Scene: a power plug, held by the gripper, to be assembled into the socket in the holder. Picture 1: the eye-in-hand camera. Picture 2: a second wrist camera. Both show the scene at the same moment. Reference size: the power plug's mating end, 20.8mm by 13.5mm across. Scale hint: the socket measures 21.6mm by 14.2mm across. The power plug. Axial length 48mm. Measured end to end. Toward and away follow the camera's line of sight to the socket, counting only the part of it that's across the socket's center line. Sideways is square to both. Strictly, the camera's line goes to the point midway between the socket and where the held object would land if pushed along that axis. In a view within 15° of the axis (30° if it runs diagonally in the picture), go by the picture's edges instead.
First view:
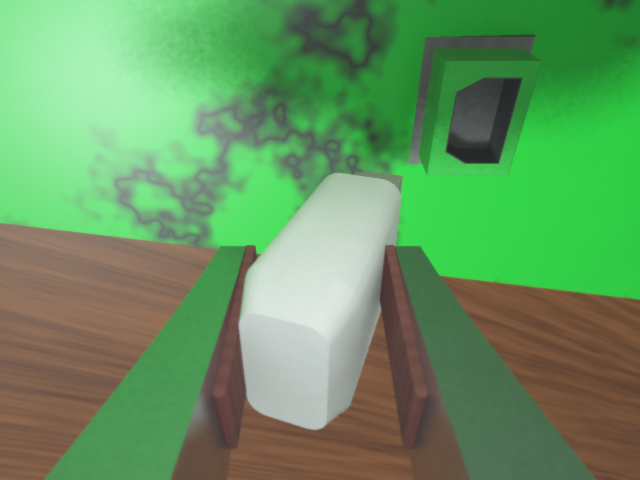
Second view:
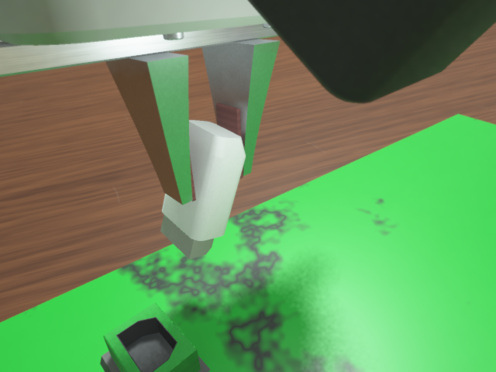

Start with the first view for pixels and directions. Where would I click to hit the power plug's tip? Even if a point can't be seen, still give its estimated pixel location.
[367, 214]
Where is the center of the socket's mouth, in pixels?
[480, 123]
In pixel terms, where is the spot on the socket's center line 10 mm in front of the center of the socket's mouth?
[493, 139]
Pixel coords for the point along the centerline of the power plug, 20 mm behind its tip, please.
[343, 261]
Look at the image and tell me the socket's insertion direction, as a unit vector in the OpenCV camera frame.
[0.00, -0.59, 0.81]
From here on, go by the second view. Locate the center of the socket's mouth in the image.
[148, 341]
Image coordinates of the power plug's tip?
[188, 241]
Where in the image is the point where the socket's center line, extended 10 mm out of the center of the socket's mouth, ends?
[143, 323]
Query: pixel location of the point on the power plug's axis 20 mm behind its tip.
[198, 198]
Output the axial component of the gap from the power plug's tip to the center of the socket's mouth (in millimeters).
22
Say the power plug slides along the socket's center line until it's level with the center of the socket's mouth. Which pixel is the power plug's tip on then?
[194, 280]
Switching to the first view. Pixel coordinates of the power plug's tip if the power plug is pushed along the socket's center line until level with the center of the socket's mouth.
[360, 168]
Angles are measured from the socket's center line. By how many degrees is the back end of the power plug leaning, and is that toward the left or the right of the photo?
14°, toward the left.
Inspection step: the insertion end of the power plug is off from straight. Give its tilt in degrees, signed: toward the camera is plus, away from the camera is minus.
-14°
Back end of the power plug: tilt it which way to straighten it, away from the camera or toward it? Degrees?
Away from the camera, 14°
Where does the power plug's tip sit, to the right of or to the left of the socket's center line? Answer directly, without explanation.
Left
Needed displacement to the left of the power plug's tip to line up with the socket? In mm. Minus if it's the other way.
-32
